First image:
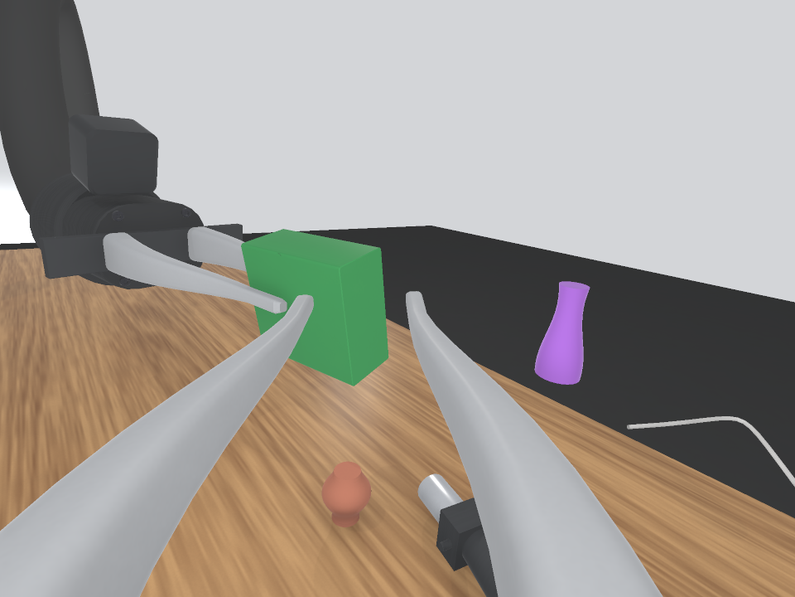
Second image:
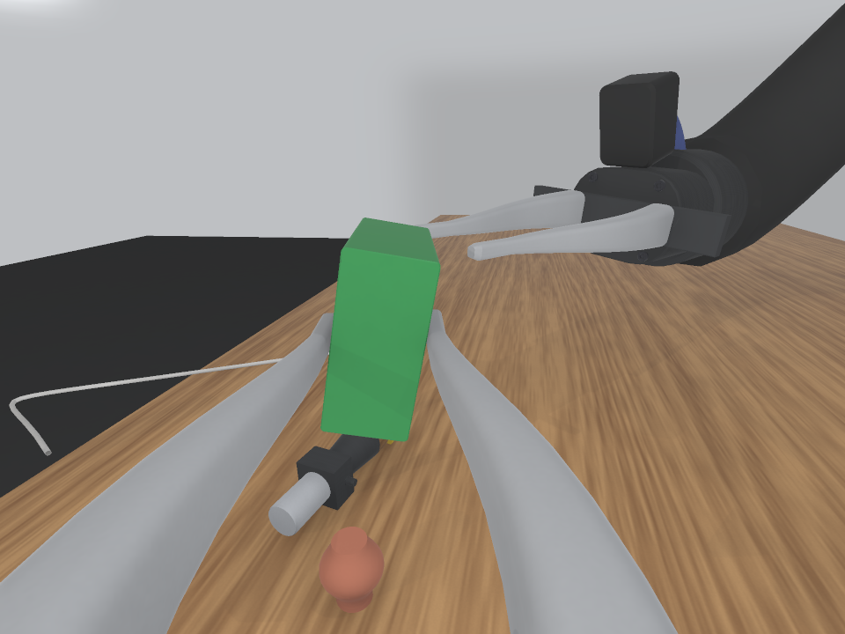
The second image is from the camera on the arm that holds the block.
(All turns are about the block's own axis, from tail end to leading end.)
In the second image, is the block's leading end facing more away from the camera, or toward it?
Away

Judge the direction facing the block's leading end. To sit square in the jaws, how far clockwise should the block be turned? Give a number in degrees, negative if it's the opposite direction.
+11.3
